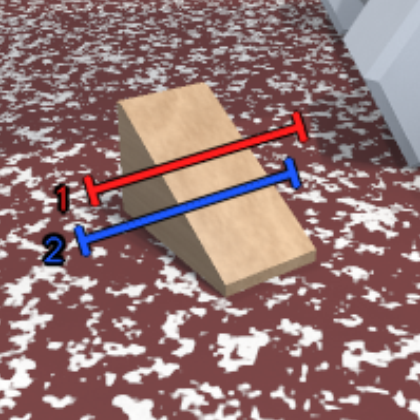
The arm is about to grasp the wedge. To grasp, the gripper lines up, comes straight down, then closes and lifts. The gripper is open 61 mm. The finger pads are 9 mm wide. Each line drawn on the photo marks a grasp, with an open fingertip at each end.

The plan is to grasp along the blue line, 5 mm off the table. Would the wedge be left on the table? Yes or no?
No
